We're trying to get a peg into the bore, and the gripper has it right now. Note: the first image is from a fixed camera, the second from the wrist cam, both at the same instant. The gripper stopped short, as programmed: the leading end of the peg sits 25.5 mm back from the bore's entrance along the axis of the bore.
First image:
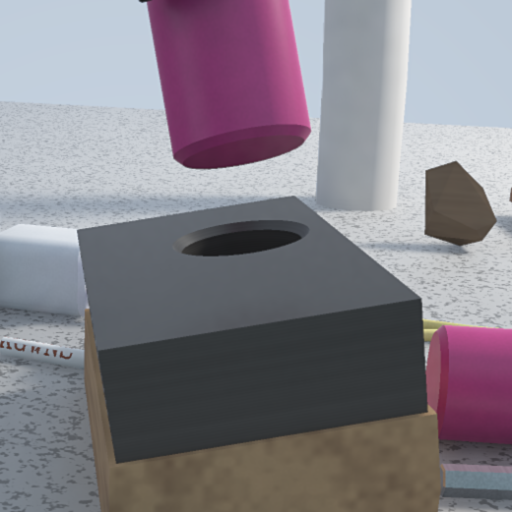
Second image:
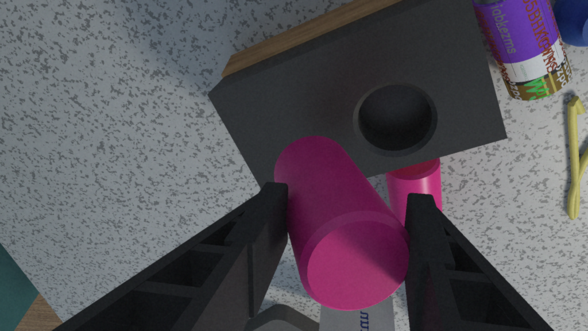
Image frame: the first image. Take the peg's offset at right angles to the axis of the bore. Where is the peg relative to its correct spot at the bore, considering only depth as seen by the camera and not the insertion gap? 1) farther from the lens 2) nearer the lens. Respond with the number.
2
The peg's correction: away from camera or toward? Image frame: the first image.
Away from the camera.
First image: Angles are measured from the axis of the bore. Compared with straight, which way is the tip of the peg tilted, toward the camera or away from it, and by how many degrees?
Toward the camera, 21.0°
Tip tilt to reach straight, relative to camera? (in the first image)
21.0° away from the camera.
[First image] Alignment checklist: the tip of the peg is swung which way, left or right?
right
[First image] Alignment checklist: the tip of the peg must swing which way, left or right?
left
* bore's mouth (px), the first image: [240, 237]
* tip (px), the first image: [243, 153]
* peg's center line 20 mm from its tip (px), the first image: [227, 59]
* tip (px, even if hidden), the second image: [311, 171]
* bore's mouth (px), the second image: [394, 121]
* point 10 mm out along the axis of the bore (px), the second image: [394, 132]
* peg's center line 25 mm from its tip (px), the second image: [326, 200]
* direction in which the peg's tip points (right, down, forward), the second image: [-0.15, -0.36, 0.92]
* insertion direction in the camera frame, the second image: [0.18, -0.50, 0.84]
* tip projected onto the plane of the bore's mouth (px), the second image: [320, 140]
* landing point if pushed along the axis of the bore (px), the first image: [255, 270]
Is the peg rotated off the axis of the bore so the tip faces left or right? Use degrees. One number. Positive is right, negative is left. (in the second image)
-18.5
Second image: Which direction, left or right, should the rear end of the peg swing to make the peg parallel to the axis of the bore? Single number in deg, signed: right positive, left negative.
-18.5
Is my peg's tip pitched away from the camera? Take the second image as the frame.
Yes.
